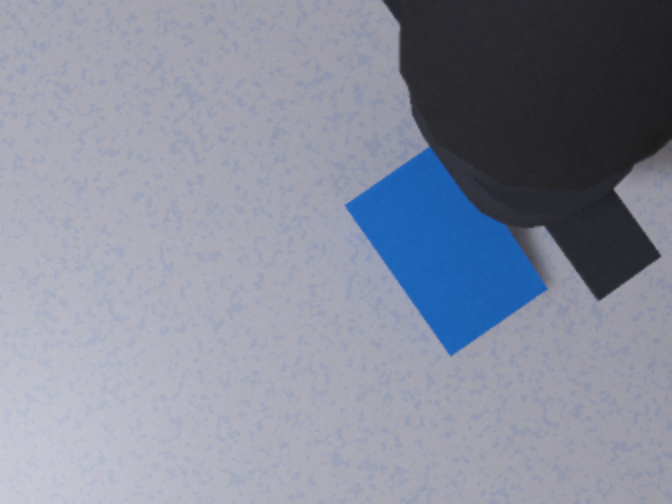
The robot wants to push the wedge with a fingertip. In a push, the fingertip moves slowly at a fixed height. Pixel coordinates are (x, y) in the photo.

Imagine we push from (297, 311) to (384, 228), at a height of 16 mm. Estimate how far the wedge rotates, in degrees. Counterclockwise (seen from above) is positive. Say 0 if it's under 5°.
-7
